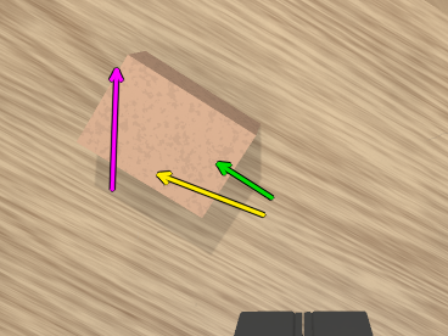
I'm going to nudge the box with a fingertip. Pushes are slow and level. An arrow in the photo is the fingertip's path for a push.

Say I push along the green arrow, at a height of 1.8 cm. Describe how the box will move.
It slides along with almost no turn.
